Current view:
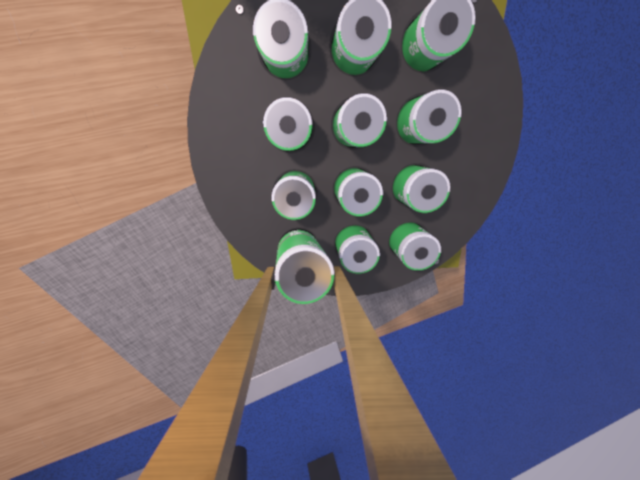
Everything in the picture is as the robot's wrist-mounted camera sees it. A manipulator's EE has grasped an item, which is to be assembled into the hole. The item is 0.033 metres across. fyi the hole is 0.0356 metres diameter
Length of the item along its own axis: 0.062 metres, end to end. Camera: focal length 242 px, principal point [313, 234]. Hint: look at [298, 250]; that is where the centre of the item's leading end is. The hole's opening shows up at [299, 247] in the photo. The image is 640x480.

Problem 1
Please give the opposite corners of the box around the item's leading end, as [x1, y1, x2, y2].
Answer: [277, 230, 318, 270]
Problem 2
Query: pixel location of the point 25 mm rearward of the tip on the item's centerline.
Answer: [300, 259]
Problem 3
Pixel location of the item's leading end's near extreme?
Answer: [299, 230]
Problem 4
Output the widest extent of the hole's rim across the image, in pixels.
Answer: 38
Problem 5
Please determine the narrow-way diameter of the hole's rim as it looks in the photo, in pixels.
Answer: 34
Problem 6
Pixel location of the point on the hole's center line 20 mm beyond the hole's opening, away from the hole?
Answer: [298, 256]
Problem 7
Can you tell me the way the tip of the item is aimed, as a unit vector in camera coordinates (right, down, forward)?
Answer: [-0.12, -0.17, 0.98]
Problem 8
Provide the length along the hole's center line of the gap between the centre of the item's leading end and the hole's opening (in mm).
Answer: 31.4
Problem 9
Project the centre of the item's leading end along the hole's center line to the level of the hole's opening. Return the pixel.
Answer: [299, 236]
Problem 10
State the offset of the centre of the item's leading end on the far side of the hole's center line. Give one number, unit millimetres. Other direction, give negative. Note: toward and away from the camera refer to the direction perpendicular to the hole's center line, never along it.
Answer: -10.4
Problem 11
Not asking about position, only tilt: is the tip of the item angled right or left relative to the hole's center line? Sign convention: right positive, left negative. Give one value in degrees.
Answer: -5
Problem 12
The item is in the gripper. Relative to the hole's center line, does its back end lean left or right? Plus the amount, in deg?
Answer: 5° right
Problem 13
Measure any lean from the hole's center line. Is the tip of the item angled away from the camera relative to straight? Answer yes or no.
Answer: yes
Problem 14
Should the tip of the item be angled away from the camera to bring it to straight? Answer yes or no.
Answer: no
